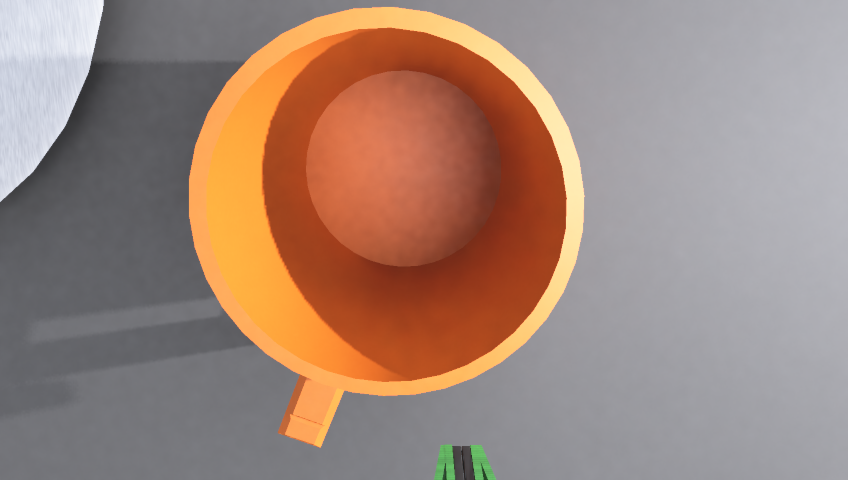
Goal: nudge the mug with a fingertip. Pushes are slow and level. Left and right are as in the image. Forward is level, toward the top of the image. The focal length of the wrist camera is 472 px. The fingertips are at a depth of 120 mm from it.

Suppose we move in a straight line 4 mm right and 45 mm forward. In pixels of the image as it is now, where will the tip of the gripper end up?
[482, 295]

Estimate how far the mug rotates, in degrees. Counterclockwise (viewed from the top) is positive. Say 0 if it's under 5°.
17
